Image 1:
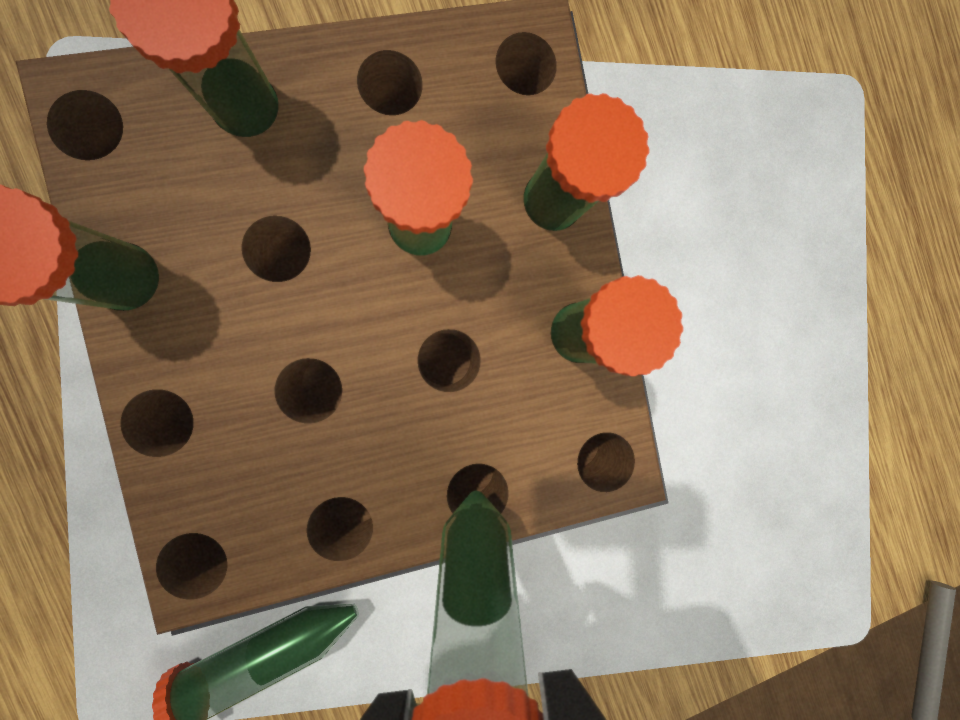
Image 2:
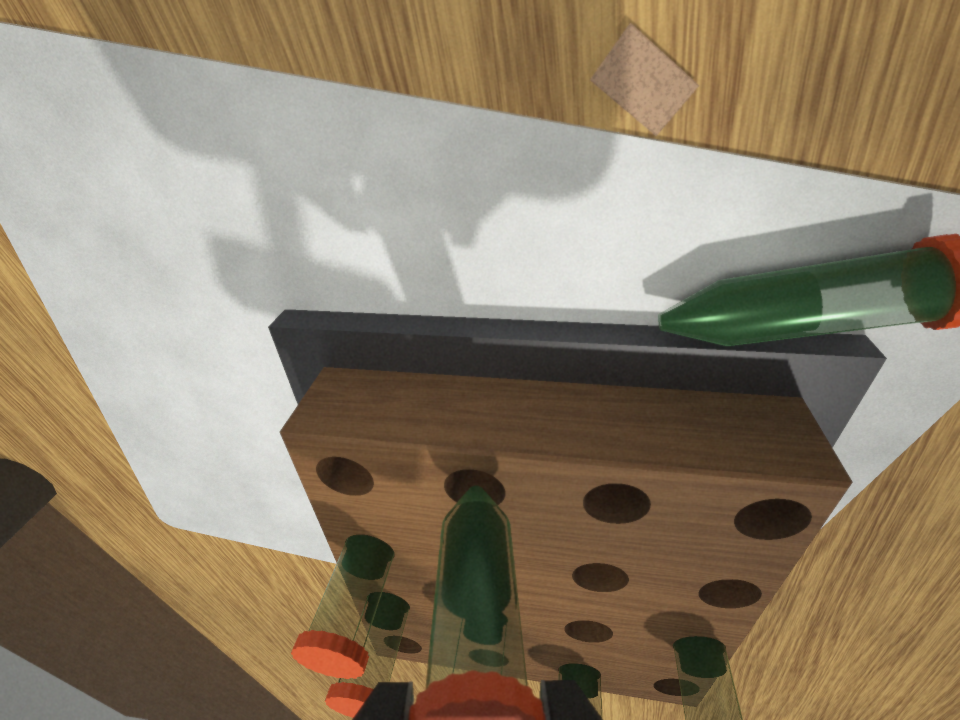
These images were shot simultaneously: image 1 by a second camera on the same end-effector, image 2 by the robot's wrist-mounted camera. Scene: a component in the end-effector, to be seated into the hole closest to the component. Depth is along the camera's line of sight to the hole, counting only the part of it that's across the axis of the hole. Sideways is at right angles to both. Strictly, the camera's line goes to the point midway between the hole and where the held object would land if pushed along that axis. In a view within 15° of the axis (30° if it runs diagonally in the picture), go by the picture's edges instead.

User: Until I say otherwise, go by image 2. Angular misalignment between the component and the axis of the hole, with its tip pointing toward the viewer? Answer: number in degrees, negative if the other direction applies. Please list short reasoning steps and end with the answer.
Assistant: If it were straight, the component would be seen about 54° from end-on
It's seen about 36° from end-on
Its rear end leans 54 - 36 = 18° toward the viewer, so its tip points away from the viewer
Answer: -18
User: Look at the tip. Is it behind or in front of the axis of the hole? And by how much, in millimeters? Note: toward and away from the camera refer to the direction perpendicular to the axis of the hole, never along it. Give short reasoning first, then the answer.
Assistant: Image 2: tip at [475, 491], hole at [474, 490]
Image 1: tip at [476, 497], hole at [477, 494]
Let g be the gap along the axis, d the offset away from image 2's camera, and s the offset to the right in image 2
s ≈ 0.7 mm
In image 2 it looks 0.6 mm out along the axis: 0.81 g + 0.59 d = 0.6
In image 1 it looks 0.7 mm out along the axis: 0.32 g - 0.9 d - 0.31 s = 0.7
Solving: g = 1.2 mm, d = -0.6 mm
Answer: 0.6 mm in front
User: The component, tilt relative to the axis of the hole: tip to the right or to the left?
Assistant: left
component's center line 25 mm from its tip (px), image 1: [476, 545]
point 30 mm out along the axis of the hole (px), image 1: [489, 524]
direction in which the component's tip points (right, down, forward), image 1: [-0.01, -0.34, 0.94]
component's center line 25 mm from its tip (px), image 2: [476, 540]
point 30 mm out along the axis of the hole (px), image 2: [459, 567]
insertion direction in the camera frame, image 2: [0.15, -0.60, 0.78]
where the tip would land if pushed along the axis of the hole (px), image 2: [476, 489]
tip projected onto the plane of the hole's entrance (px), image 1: [476, 496]
